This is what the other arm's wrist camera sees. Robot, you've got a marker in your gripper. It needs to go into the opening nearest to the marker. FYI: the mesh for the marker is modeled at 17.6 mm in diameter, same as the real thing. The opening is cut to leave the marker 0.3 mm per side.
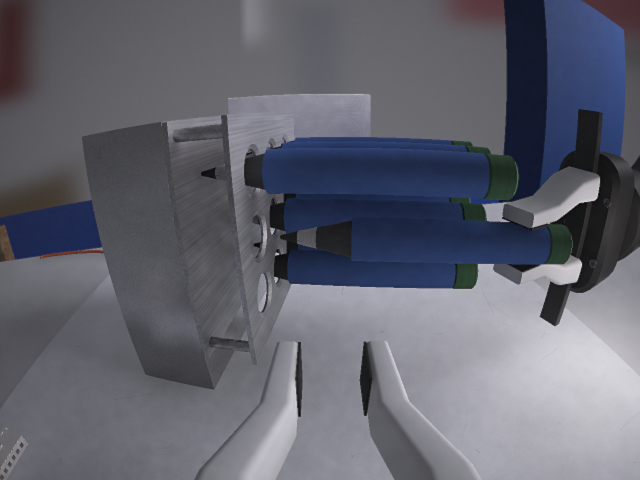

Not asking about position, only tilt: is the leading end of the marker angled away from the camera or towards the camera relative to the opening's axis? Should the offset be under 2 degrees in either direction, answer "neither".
neither
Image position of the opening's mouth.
(259, 236)
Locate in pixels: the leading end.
(280, 236)
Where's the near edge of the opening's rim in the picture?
(252, 236)
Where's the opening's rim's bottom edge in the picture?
(258, 258)
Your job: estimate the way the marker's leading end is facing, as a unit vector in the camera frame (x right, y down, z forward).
[-0.99, -0.03, 0.13]
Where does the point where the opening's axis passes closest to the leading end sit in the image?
(280, 236)
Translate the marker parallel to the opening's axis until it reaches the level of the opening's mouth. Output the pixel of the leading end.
(259, 236)
